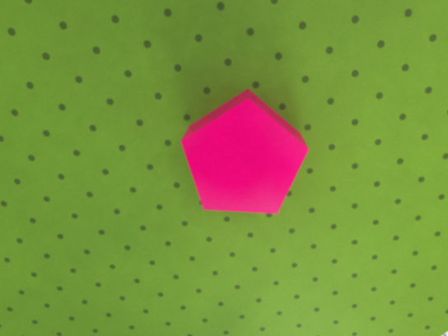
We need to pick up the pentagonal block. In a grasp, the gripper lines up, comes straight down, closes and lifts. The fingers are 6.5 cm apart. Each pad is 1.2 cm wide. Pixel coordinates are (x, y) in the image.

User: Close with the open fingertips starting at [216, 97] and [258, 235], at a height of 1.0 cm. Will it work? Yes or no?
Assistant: Yes
